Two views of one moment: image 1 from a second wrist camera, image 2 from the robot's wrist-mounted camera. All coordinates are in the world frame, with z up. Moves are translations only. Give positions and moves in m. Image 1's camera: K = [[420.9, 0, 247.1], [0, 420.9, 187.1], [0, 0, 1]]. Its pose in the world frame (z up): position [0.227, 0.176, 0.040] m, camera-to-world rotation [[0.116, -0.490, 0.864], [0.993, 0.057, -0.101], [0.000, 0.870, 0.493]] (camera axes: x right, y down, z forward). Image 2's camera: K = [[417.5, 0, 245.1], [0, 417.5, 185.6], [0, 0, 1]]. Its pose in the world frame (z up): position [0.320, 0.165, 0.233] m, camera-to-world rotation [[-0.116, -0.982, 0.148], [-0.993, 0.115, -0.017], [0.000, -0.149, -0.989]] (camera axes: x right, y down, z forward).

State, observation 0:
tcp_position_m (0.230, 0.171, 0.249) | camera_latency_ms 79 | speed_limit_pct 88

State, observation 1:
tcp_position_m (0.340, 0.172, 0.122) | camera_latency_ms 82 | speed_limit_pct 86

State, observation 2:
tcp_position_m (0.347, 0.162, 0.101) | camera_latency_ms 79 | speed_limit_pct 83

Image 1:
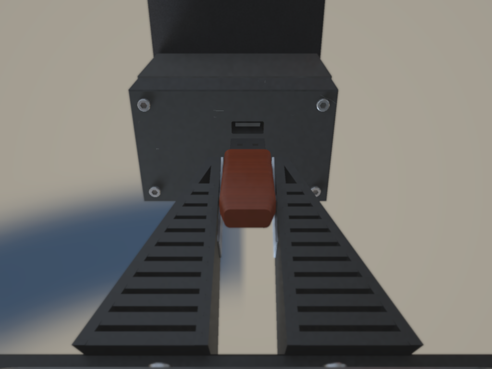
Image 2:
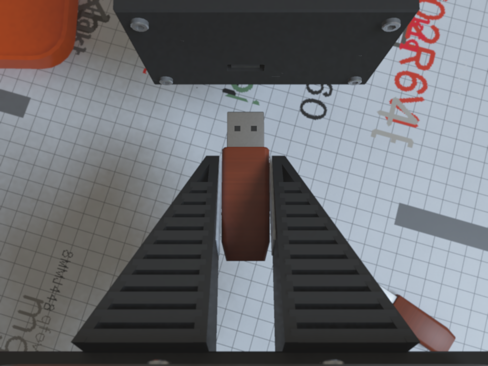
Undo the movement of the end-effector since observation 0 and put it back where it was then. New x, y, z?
(0.230, 0.171, 0.249)

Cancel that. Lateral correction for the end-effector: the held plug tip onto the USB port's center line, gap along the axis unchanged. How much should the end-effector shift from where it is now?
(0.000, 0.000, 0.000)
